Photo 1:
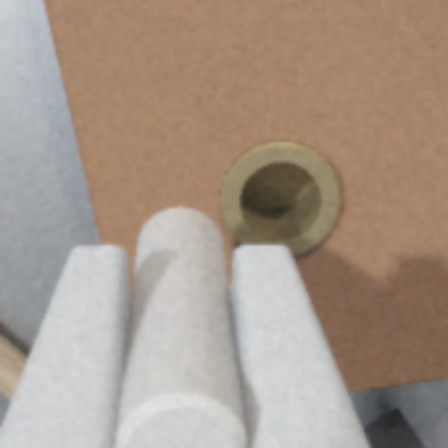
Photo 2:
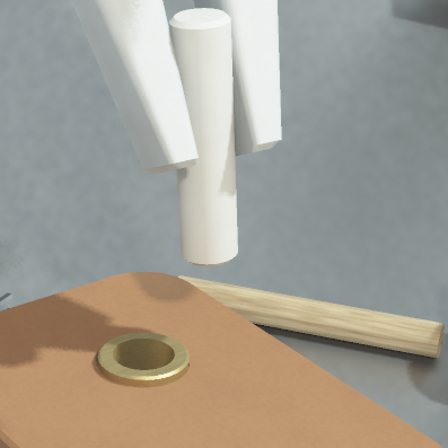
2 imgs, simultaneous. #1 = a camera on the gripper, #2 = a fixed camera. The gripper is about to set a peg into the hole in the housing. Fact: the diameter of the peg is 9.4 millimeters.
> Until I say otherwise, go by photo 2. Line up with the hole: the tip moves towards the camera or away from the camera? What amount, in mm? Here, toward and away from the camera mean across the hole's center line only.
Towards, 5.8 mm

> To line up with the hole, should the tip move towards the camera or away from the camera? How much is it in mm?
Towards, 5.8 mm

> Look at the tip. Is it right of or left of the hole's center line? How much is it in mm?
Right, 10.5 mm

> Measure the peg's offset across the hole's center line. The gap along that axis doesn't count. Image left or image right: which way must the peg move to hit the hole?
Image left

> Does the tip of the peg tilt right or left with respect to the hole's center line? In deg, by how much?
Right, 4°

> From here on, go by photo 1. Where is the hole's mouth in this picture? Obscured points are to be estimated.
(280, 201)

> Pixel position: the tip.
(180, 245)

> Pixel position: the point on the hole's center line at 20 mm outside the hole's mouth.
(290, 254)

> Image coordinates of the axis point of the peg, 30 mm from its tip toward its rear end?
(180, 380)

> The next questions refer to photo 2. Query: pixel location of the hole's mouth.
(143, 353)

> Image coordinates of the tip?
(209, 256)

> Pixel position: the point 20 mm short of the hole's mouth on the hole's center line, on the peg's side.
(144, 246)

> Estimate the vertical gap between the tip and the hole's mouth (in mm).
15.6 mm

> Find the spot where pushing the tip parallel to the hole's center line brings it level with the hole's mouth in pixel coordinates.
(206, 338)

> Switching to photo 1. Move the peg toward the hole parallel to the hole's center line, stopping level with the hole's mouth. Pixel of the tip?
(186, 205)

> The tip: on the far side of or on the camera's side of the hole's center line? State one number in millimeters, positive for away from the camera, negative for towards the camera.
0.2

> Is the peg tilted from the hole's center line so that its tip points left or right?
Left

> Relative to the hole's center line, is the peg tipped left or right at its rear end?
Right
